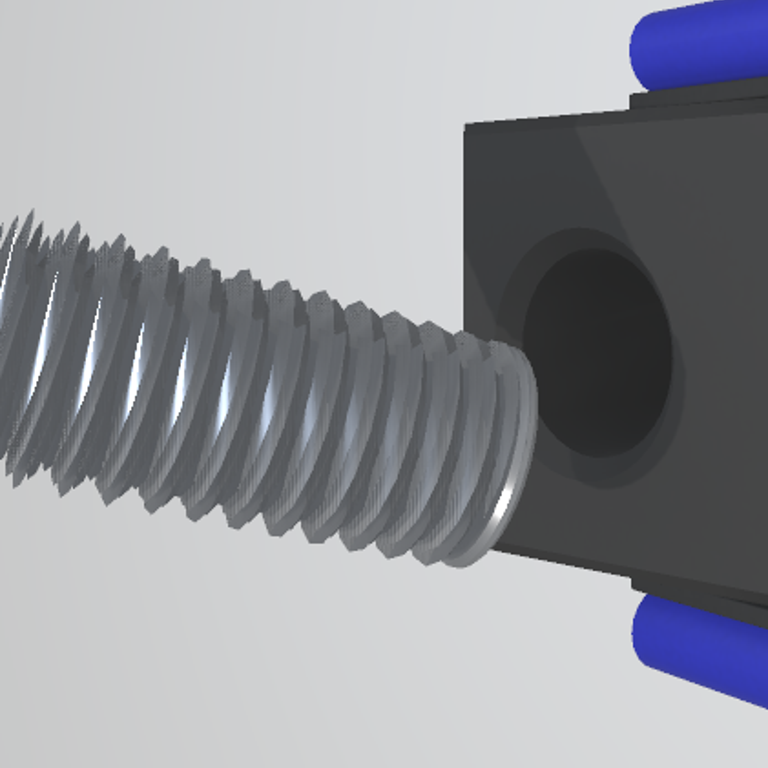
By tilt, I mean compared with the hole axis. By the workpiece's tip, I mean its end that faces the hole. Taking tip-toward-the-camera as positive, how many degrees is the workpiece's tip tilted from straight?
18 degrees
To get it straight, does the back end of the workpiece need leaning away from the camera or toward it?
Toward the camera
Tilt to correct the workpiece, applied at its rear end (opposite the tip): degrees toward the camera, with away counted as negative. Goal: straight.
18°
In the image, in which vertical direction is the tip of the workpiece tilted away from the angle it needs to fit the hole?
Down
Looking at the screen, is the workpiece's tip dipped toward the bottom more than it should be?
Yes
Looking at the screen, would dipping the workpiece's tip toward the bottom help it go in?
No
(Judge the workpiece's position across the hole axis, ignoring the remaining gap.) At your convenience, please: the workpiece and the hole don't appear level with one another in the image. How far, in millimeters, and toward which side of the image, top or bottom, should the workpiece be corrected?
Toward the top, 8 mm
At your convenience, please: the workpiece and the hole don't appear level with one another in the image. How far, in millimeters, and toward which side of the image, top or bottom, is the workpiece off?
Toward the bottom, 8 mm
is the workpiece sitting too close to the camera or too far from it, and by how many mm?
too close to the camera, 3 mm
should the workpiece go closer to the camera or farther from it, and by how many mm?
farther from the camera, 3 mm
